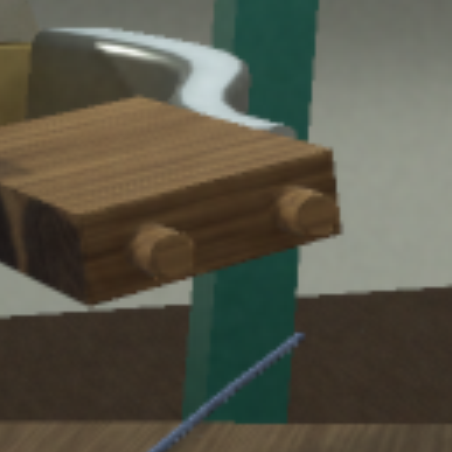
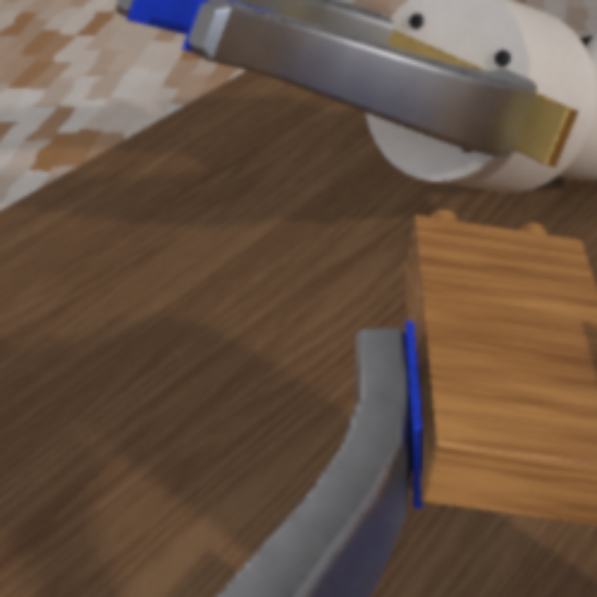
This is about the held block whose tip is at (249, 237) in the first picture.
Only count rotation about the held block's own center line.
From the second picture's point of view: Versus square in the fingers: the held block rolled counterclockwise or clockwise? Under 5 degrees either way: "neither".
clockwise
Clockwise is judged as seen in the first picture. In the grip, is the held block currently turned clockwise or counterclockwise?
counterclockwise
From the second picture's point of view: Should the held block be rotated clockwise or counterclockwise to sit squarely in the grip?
counterclockwise
